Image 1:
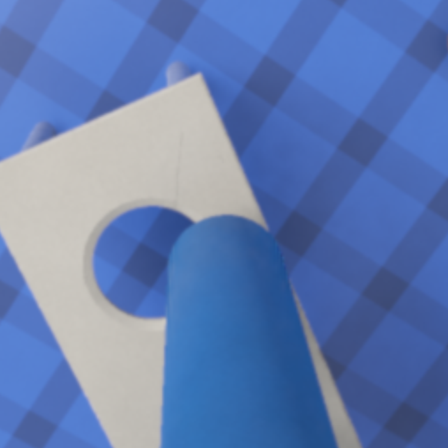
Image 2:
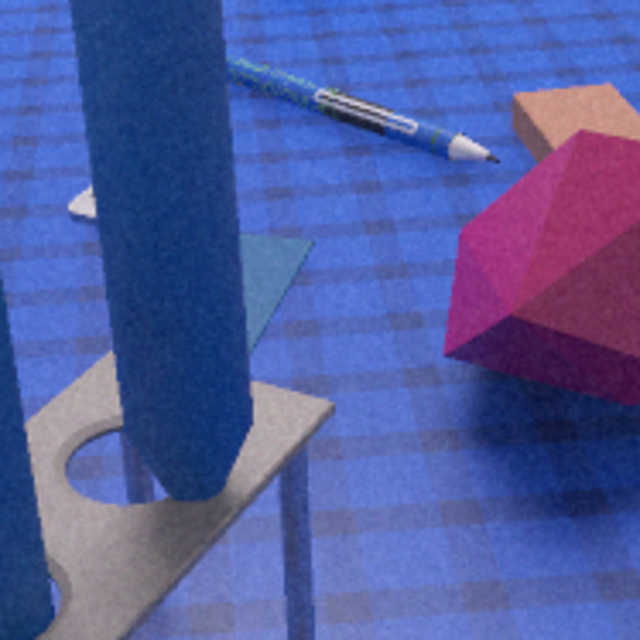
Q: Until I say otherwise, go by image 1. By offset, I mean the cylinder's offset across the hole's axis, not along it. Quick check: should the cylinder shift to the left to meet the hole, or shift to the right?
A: It should shift to the left.
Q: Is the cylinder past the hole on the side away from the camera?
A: No
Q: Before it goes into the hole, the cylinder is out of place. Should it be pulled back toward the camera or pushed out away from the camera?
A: Pushed out
